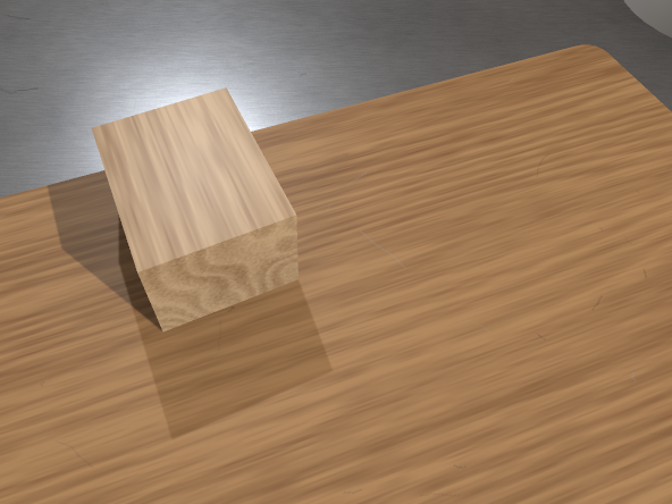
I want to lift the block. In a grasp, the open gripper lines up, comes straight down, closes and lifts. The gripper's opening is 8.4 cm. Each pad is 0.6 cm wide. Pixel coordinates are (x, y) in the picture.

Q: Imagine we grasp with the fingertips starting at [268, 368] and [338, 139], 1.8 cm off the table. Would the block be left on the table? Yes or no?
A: Yes
